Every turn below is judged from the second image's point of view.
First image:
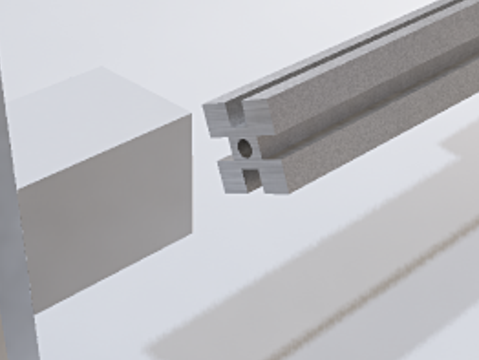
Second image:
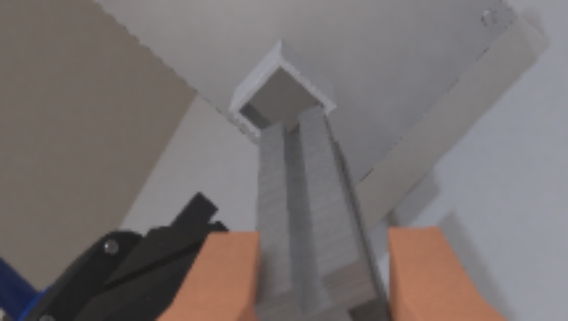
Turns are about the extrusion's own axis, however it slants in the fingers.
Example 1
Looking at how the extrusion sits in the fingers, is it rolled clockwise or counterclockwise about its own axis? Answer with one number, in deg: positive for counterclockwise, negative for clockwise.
22.6

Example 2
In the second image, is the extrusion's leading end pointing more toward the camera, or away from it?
away

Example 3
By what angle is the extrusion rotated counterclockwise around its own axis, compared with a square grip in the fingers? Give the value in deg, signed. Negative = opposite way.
22.6
